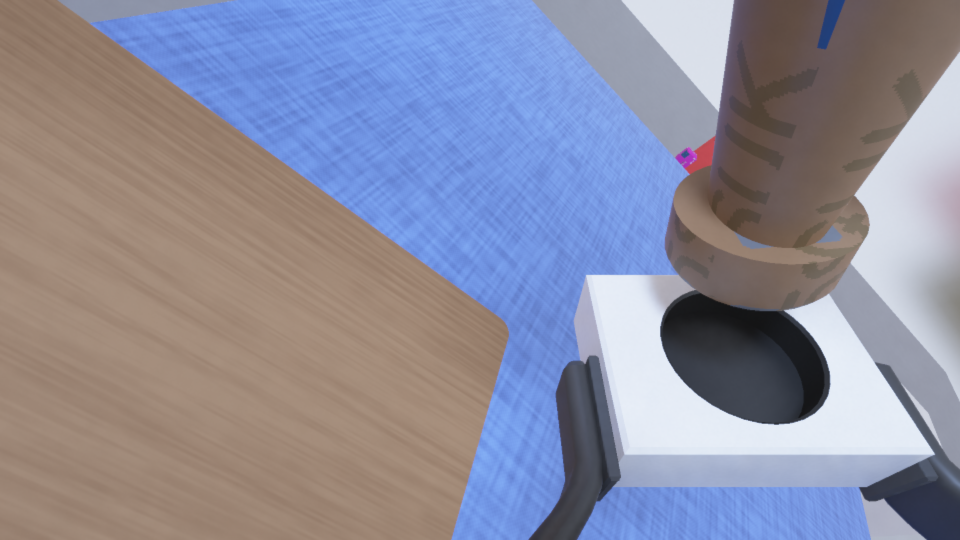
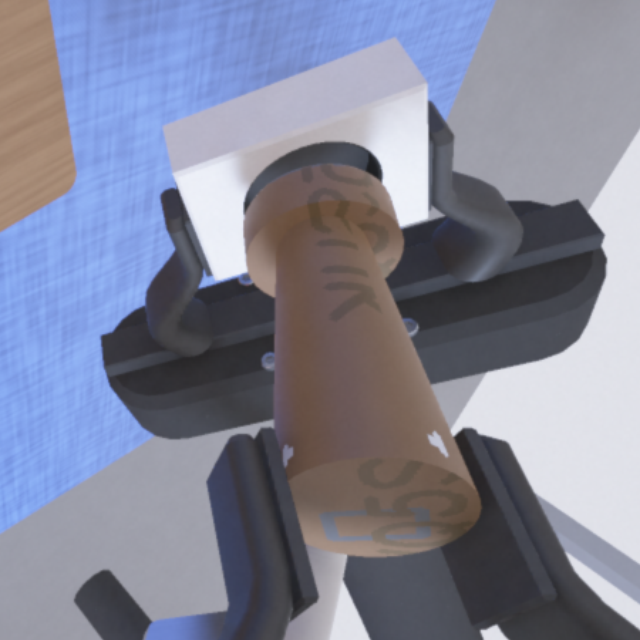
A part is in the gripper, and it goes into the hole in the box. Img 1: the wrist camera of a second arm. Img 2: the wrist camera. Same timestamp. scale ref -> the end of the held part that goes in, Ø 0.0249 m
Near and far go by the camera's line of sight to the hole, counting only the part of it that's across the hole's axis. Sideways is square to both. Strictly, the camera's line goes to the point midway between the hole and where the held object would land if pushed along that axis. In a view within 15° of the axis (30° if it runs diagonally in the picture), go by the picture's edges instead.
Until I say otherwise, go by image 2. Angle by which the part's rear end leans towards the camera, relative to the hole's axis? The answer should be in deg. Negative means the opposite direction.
5
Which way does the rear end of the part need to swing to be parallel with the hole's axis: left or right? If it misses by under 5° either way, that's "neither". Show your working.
Leading end at (314, 217)
50 mm back along its center line: (364, 475)
If it were straight, that would be at (421, 479)
The difference has a component of 50.3 px left
At about 8.33 px/mm, that's 50.3 / 8.33 = 6.0 mm
Its rear end leans asin(6.0 / 50) = 7° that way, so its leading end points right
Final answer: Right
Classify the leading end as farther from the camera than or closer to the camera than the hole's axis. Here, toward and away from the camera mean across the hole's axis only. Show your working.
Image 2: leading end at (314, 217), hole at (311, 196)
Image 1: leading end at (745, 255), hole at (741, 348)
Let g be the gap along the axis, d the offset away from image 2's camera, and s the offset to the right in image 2
s ≈ -0.9 mm
In image 2 it looks 3.6 mm out along the axis: 0.72 g + 0.69 d = 3.6
In image 1 it looks 12.7 mm out along the axis: 0.68 g - 0.42 d + 0.6 s = 12.7
Solving: g = 13.8 mm, d = -9.2 mm
Final answer: Closer
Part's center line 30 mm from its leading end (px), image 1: (819, 64)
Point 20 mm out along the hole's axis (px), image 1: (805, 270)
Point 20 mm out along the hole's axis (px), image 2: (341, 270)
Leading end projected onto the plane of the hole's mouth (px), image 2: (294, 168)
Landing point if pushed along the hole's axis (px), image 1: (712, 307)
